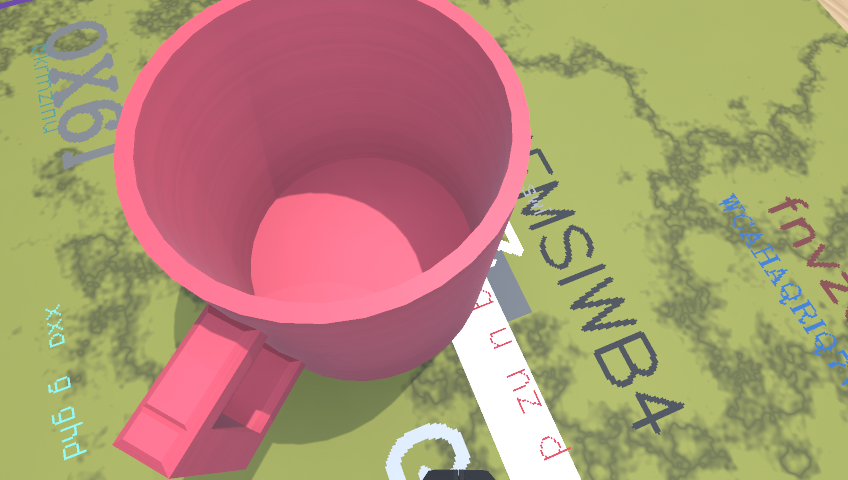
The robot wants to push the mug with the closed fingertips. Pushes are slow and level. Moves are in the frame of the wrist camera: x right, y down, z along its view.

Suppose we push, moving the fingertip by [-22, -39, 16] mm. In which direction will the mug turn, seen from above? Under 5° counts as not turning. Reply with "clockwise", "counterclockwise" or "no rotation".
no rotation
